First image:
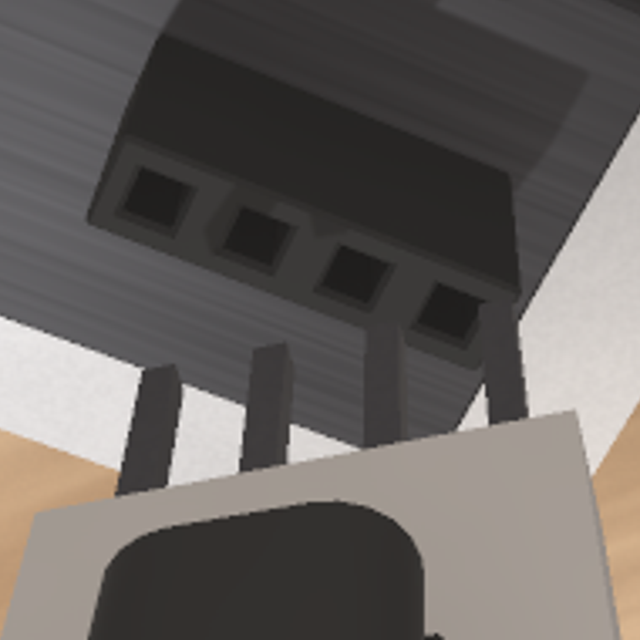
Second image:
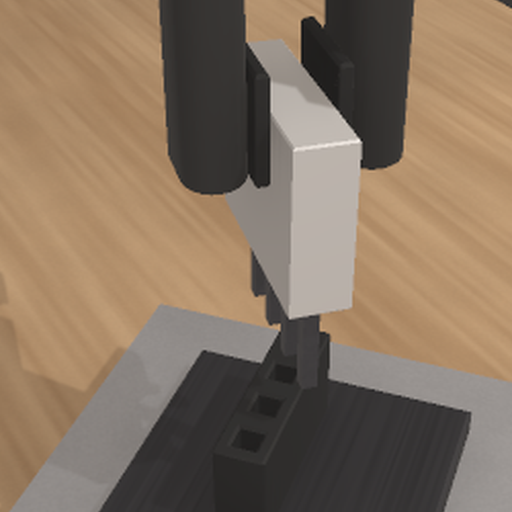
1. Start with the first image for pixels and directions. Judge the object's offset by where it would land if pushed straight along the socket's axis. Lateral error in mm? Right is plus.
2.4 mm
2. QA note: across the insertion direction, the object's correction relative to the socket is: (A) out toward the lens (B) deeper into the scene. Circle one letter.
A
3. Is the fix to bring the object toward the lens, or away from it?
Toward the lens, 1.0 mm.
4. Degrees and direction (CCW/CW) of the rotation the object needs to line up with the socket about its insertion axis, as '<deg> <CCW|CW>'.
37 CW
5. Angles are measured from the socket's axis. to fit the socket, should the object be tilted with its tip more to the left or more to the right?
right
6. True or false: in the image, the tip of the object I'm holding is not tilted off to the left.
False
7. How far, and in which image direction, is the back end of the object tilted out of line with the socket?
2° to the right
